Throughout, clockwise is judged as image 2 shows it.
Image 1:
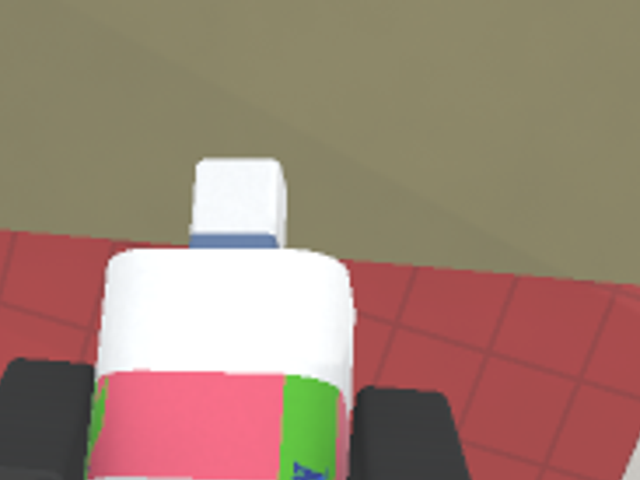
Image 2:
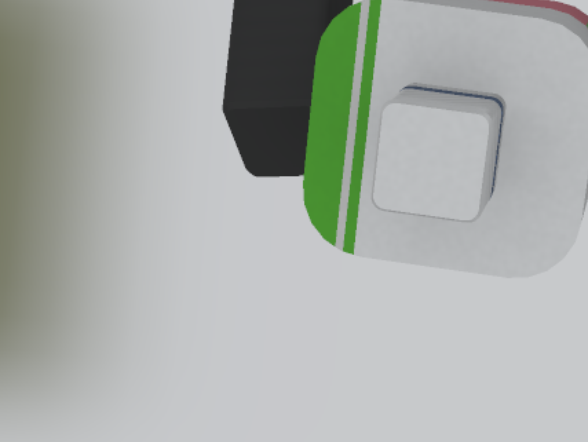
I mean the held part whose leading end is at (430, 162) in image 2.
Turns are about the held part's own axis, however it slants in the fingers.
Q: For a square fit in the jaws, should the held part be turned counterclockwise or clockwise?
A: counterclockwise
